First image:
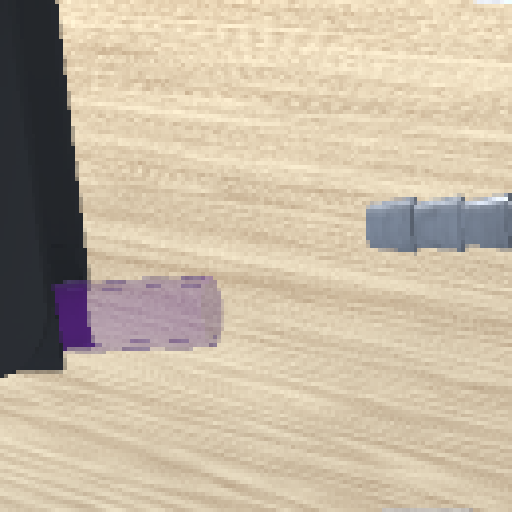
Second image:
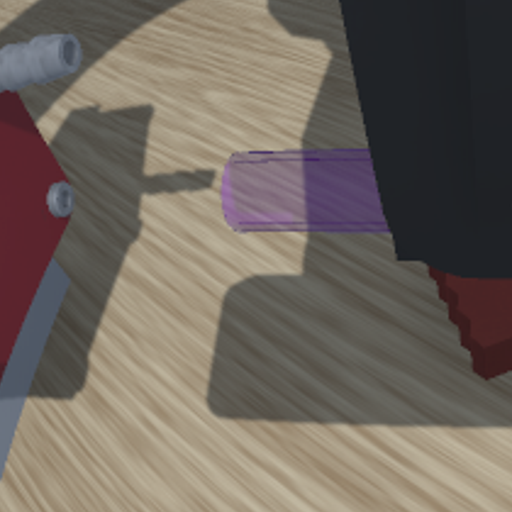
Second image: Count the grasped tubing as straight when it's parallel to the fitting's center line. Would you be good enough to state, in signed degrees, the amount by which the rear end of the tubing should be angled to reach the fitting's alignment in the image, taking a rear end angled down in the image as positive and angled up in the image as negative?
-2°
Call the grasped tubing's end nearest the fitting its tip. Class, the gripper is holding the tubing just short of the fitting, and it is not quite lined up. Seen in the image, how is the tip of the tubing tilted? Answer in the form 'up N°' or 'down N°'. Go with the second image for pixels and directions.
up 2°
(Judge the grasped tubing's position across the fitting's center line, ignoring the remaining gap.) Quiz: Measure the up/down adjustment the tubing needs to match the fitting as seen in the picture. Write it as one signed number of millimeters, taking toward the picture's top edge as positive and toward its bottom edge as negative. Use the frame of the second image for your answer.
+21.0 mm
